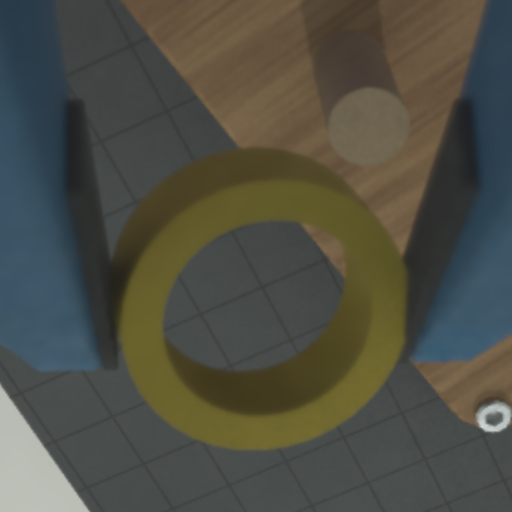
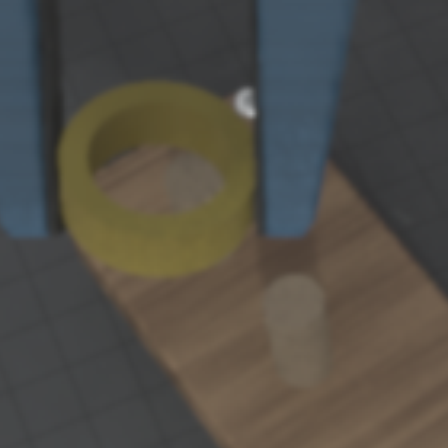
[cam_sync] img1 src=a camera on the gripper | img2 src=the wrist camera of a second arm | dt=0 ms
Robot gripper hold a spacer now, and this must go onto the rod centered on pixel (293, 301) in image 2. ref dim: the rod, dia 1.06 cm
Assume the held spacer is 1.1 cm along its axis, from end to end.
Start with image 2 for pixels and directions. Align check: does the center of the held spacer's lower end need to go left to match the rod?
no
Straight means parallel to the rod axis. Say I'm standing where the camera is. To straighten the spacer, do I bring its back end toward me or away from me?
Toward
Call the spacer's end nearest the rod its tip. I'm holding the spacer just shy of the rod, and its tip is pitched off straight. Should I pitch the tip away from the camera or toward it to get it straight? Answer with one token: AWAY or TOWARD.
AWAY
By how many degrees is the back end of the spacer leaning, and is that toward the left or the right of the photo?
10°, toward the right.
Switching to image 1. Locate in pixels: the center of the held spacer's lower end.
(248, 280)
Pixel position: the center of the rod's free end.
(368, 127)
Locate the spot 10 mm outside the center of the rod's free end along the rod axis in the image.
(378, 158)
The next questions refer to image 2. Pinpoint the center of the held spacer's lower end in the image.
(159, 199)
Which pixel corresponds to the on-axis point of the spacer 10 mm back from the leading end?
(160, 159)
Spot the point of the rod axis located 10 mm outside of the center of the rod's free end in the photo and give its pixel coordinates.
(287, 272)
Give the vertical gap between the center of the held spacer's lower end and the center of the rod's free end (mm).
36.8
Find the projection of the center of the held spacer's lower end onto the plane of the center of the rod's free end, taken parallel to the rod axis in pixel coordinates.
(192, 313)
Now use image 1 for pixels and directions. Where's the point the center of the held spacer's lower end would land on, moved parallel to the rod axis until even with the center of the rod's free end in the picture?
(234, 145)
